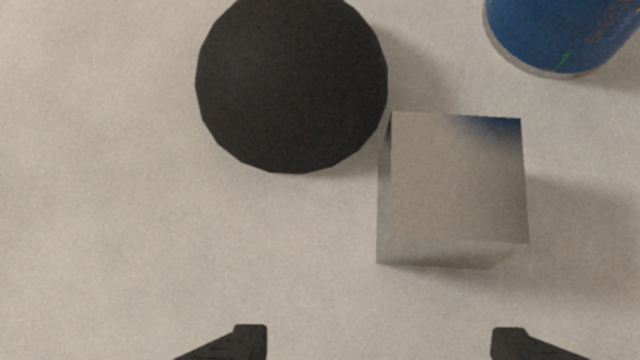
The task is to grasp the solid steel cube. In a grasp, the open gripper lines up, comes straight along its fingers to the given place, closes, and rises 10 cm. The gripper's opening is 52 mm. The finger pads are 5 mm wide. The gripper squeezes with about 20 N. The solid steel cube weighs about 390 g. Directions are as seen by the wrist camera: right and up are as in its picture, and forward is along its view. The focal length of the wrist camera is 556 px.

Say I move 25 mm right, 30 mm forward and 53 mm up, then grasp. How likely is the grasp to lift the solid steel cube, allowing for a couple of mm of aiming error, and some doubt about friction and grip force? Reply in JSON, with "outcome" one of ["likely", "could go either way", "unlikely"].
{"outcome": "could go either way"}

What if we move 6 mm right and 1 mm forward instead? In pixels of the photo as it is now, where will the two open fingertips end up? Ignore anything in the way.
(295, 337) and (516, 340)
